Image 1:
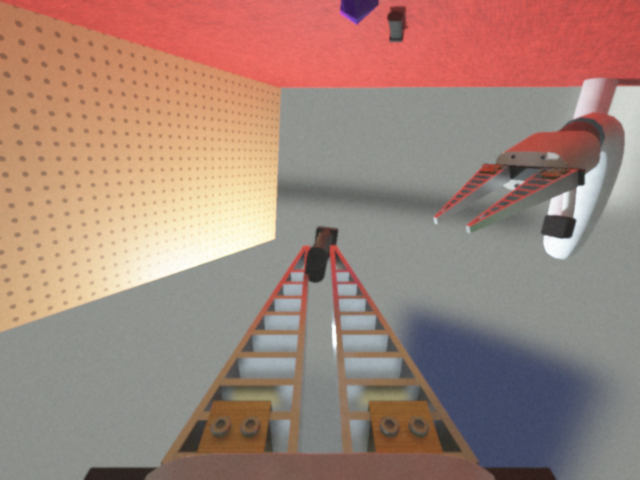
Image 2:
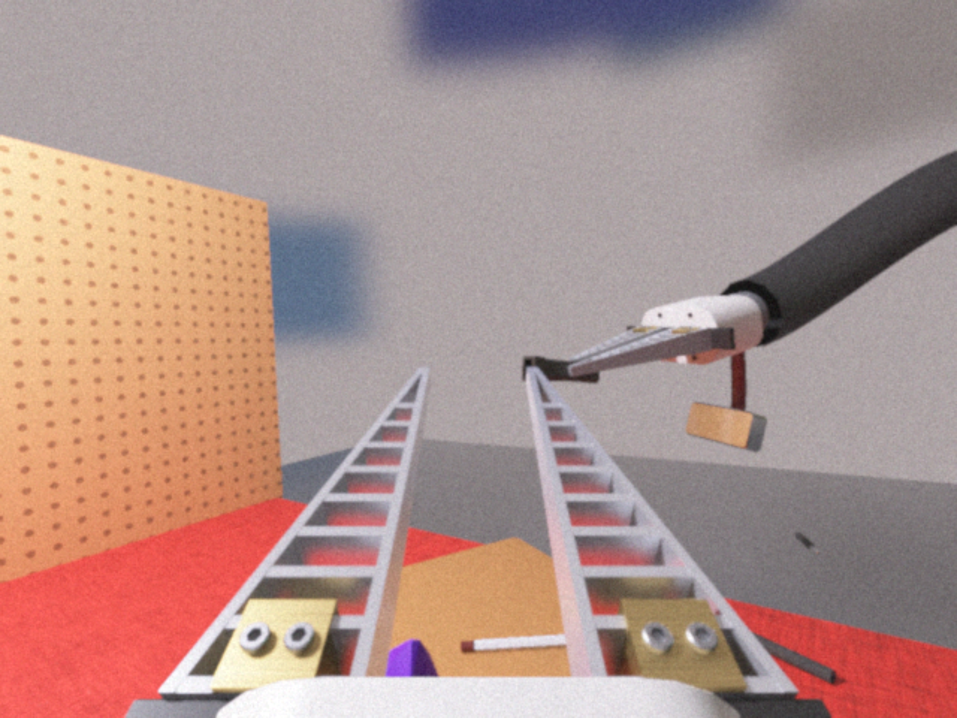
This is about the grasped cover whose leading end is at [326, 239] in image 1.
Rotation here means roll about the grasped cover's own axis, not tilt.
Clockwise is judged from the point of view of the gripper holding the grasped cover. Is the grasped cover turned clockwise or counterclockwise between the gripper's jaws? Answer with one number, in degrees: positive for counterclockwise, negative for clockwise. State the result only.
-7
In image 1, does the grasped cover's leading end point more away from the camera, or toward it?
Away
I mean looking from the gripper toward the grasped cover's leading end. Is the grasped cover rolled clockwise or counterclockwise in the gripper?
Clockwise
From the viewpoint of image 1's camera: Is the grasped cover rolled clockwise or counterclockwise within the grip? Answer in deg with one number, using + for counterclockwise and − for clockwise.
-7
